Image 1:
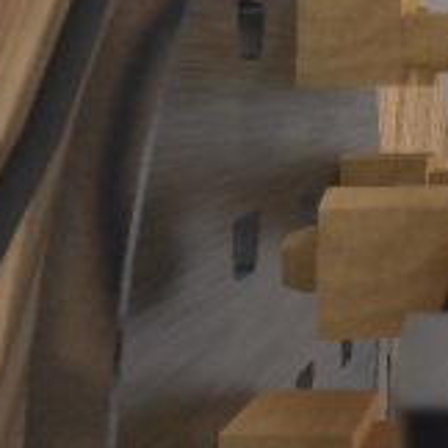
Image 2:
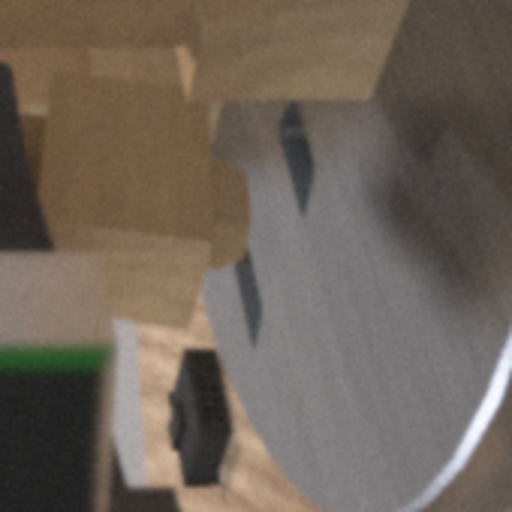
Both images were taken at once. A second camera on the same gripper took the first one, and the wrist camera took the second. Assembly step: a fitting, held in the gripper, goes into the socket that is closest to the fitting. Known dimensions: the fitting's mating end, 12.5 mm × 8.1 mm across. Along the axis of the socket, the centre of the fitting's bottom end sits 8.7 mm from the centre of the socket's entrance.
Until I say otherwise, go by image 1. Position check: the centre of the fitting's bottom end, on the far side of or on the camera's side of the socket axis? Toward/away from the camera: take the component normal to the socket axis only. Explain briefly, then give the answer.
Image 1: leading end at x=284, y=259, socket at x=246, y=246
Image 2: leading end at x=245, y=213, socket at x=297, y=152
Let g be the gap along the axis, d the offset away from image 1's camera, and s the offset downward in image 1
s ≈ 2.0 mm
In image 1 it looks 5.6 mm out along the axis: 0.96 g + 0.3 d = 5.6
In image 2 it looks 7.2 mm across the axis (down is positive): -0.9 d - 0.43 s = 7.2
Solving: g = 8.6 mm, d = -9.0 mm
Answer: Camera's side
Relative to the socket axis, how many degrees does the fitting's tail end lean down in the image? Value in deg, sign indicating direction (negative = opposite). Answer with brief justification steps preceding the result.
Leading end at x=284, y=259
20 mm back along its center line: x=419, y=255
If it were straight, that would be at x=418, y=260
The difference has a component of 4.5 px up in the image
At about 6.81 px/mm, that's 4.5 / 6.81 = 0.7 mm
Its tail end leans asin(0.7 / 20) = 2° that way, so its leading end points down in the image
Answer: -2
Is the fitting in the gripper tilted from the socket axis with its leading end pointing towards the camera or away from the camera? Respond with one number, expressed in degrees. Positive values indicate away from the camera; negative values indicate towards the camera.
-10
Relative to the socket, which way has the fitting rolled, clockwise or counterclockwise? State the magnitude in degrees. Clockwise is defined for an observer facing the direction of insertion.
2° counterclockwise
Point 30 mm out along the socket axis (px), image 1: x=435, y=246
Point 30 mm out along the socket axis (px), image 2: x=63, y=154
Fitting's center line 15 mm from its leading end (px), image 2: x=121, y=197
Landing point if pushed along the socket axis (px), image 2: x=316, y=213
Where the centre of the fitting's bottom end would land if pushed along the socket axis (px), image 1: x=226, y=259
